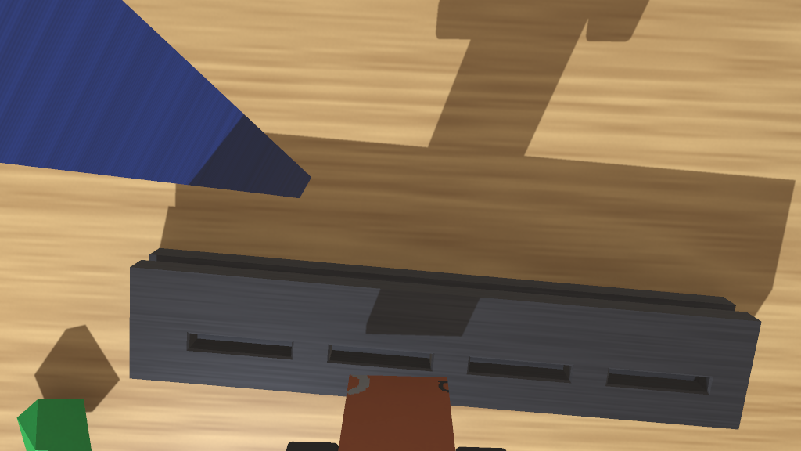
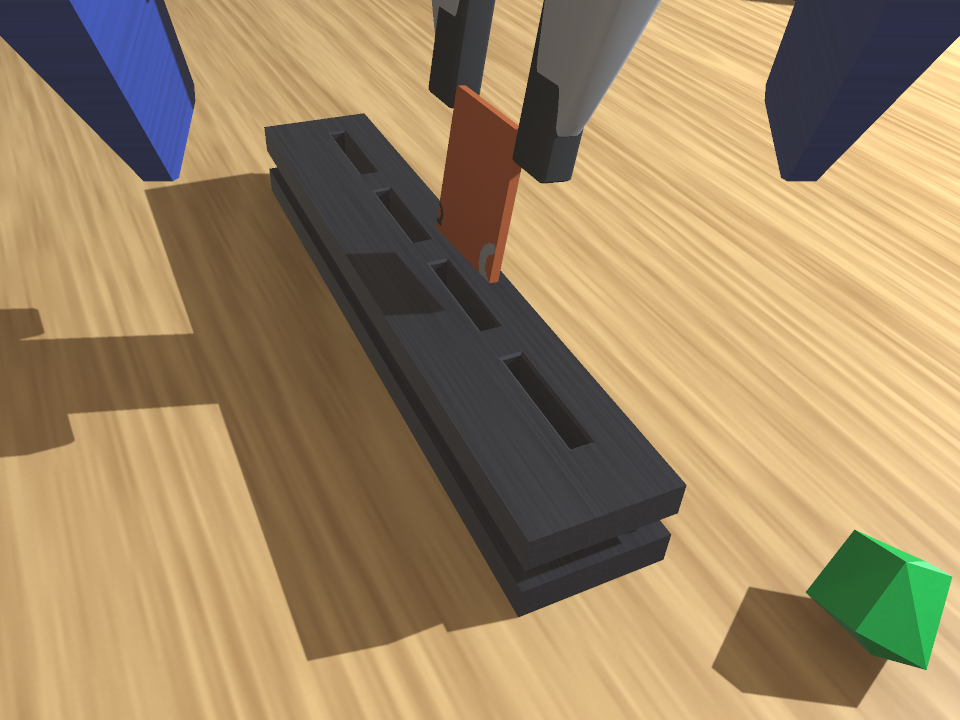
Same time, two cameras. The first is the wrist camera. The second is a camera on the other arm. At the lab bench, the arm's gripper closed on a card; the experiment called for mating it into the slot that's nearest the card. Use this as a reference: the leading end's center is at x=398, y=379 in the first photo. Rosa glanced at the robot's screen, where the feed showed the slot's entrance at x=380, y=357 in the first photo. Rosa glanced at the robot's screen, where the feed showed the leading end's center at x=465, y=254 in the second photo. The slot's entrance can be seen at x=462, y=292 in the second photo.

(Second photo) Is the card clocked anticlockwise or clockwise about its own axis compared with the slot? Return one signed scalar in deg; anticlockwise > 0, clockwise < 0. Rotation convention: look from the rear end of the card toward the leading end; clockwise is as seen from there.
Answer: 3
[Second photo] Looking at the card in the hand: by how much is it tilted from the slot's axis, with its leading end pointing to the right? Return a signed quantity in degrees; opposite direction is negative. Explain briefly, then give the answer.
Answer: Leading end at x=465, y=254
30 mm back along its center line: x=489, y=117
If it were straight, that would be at x=471, y=119
The difference has a component of 17.7 px to the right
At about 5.24 px/mm, that's 17.7 / 5.24 = 3.4 mm
Its rear end leans asin(3.4 / 30) = 7° that way, so its leading end points to the left
Answer: -7
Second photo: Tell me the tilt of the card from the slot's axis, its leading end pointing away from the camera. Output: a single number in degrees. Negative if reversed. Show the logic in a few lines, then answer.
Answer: If it were straight, the card would be seen about 58° from end-on
It's seen about 62° from end-on
Its rear end leans 62 - 58 = 4° further from the camera, so its leading end points nearer to the camera
Answer: -4
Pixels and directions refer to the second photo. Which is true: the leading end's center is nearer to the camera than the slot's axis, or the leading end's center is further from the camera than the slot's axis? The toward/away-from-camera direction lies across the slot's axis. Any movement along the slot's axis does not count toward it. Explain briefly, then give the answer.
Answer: The second photo: leading end at x=465, y=254, slot at x=462, y=292
The first photo: leading end at x=398, y=379, slot at x=380, y=357
Let g be the gap along the axis, d the offset away from the second photo's camera, and s the offset to the right in the second photo
s ≈ 0.2 mm
In the second photo it looks 8.2 mm out along the axis: 0.82 g + 0.57 d = 8.2
In the first photo it looks 4.8 mm across the axis (right is positive): 0.89 d - 0.45 s = 4.8
Solving: g = 6.2 mm, d = 5.5 mm
Answer: Further
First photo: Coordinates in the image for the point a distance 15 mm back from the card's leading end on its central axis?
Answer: x=397, y=416
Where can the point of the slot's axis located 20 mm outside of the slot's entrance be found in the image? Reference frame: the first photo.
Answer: x=377, y=393
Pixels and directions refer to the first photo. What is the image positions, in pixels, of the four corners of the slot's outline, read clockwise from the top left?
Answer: x=330, y=345, x=432, y=354, x=430, y=369, x=329, y=360
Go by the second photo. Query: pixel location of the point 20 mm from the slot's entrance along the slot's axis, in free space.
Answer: x=466, y=209
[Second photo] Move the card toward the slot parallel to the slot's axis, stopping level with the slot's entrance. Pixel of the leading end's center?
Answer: x=464, y=278
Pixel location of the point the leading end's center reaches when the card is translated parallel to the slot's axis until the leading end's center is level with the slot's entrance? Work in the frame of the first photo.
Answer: x=398, y=368
